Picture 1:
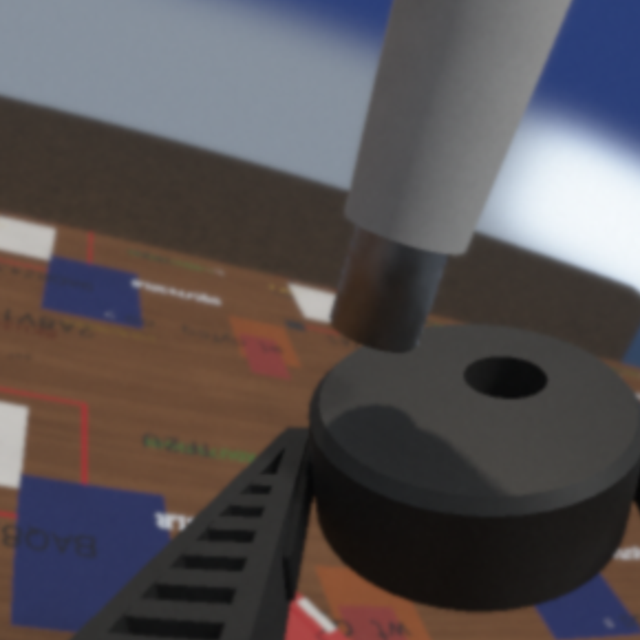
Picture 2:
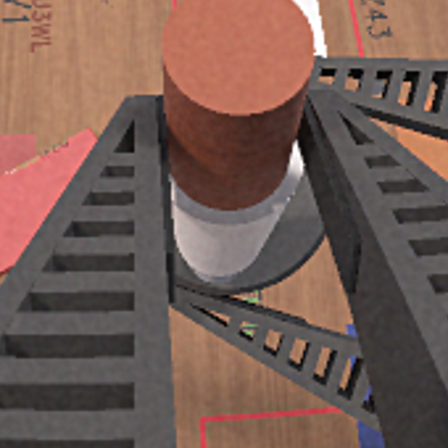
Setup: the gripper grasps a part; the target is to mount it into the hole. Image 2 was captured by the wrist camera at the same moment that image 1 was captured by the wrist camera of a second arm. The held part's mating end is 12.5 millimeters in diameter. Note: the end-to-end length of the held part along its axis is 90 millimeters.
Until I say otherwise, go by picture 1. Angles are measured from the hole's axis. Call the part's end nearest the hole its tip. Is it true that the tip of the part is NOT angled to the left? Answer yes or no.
no

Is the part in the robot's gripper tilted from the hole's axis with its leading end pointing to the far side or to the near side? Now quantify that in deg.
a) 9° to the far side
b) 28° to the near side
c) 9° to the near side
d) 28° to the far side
c

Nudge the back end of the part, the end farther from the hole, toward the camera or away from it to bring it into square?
Toward the camera

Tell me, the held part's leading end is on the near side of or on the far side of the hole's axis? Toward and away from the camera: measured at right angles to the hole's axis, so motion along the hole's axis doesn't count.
near side

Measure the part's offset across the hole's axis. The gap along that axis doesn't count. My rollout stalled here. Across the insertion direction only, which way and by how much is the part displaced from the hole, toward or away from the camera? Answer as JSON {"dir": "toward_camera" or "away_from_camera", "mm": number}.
{"dir": "toward_camera", "mm": 7.9}
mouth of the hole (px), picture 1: (505, 376)
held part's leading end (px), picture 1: (372, 333)
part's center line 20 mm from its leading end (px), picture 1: (417, 191)
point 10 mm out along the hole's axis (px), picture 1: (510, 316)
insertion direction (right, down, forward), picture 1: [0.00, 0.88, 0.48]
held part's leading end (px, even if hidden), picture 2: (217, 254)
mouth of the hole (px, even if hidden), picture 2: (213, 156)
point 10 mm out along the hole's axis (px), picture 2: (215, 154)
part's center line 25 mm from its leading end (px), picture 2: (221, 218)
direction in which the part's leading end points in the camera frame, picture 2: [0.06, 0.50, 0.87]
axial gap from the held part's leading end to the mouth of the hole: 10.7 mm
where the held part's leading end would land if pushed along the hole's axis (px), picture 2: (214, 251)
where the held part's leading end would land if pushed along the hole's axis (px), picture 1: (374, 400)

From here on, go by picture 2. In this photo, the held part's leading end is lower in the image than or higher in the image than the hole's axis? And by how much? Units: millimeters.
20.6 mm lower

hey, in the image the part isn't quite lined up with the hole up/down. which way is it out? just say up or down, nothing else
down
